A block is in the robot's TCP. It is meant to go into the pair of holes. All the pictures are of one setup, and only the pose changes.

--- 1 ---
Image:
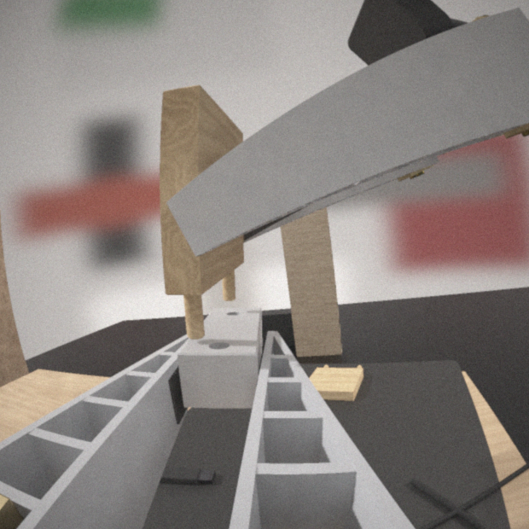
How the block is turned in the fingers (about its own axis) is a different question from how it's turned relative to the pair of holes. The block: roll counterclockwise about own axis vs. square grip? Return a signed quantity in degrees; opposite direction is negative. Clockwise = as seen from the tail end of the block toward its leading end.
-8

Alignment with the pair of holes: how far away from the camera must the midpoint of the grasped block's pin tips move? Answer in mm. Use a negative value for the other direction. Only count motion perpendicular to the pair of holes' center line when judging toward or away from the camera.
-5
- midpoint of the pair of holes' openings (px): (227, 326)
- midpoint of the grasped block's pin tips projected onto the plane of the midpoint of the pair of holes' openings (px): (216, 324)

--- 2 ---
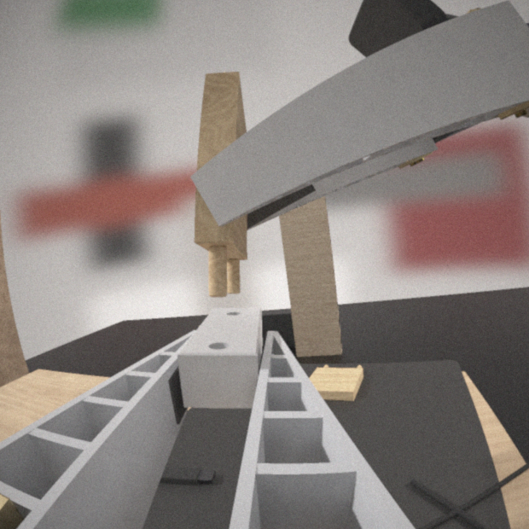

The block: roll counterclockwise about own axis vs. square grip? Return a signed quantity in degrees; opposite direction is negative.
0

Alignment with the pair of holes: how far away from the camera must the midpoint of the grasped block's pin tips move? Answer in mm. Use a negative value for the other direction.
-3
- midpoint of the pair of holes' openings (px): (227, 326)
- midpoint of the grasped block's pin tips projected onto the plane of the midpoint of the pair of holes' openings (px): (228, 324)

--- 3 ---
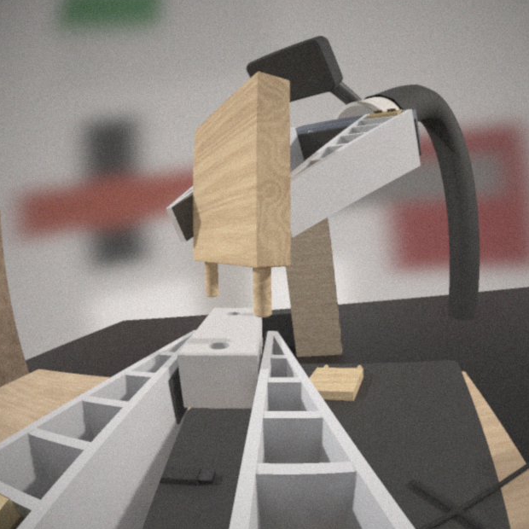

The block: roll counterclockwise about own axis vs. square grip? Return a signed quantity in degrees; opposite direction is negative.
-23

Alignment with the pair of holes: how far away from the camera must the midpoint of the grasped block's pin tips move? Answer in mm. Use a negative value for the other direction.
-2
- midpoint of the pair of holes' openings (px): (227, 326)
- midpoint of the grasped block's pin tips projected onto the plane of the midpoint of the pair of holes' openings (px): (234, 325)

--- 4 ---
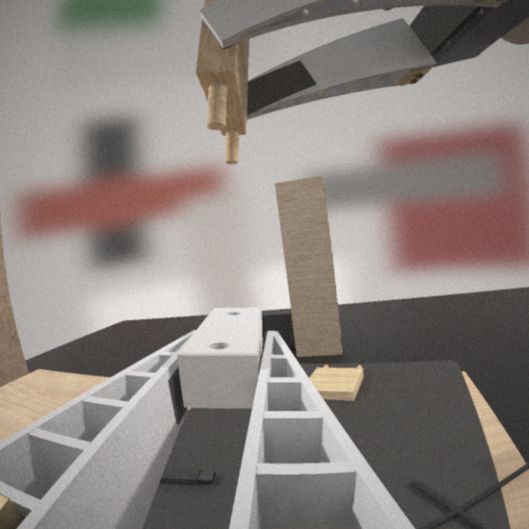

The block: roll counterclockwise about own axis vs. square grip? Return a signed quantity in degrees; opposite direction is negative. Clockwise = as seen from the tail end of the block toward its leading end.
0

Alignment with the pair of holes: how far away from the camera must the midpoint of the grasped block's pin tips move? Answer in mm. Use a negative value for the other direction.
0
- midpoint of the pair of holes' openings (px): (227, 326)
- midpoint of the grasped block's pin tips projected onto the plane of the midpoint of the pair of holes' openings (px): (227, 326)

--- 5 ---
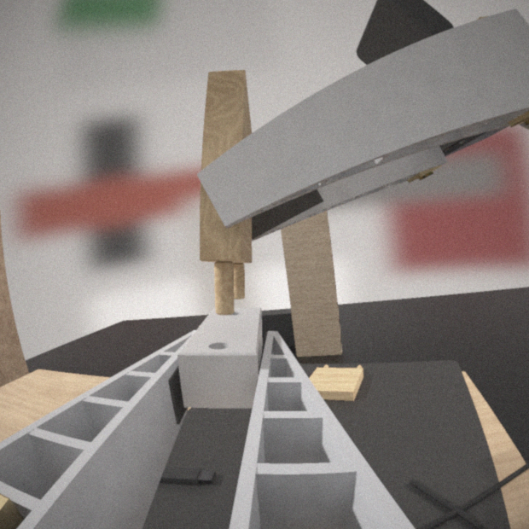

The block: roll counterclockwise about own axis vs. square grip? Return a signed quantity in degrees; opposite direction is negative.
0

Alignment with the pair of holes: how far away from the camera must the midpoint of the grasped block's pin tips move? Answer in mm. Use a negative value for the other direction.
1
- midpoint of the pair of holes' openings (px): (227, 326)
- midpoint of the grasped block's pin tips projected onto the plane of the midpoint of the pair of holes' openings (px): (233, 327)
